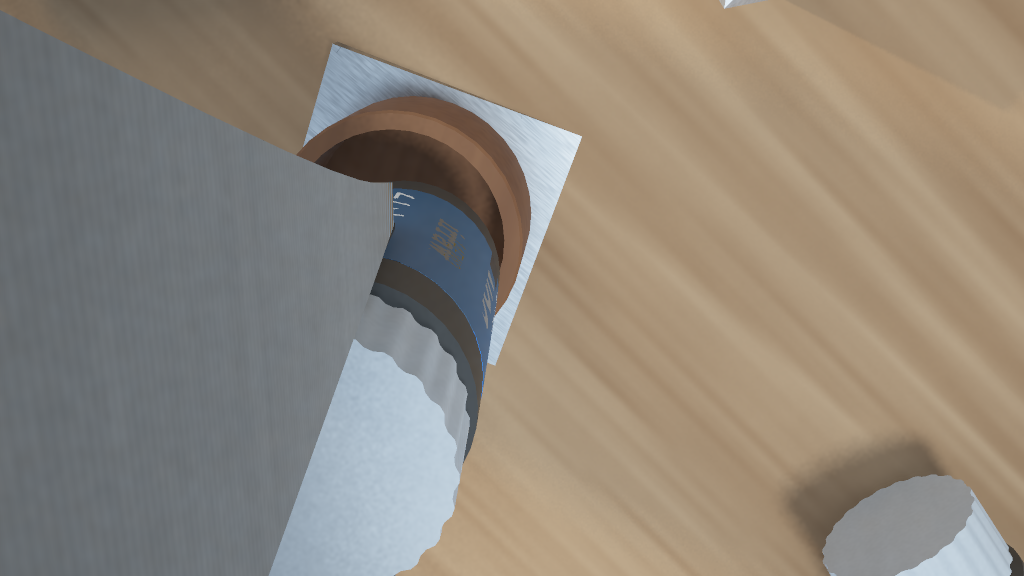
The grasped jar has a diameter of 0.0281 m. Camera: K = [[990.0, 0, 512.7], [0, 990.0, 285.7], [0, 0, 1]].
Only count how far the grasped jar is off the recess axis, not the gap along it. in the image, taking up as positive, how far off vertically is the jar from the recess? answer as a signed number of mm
-2.7 mm
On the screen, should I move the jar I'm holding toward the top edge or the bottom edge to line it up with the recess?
top
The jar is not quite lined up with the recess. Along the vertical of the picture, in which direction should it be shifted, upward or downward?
Upward
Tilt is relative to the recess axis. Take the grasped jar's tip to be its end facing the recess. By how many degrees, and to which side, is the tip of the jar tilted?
3° to the left
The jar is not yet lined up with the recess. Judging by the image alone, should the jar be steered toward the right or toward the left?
Toward the left
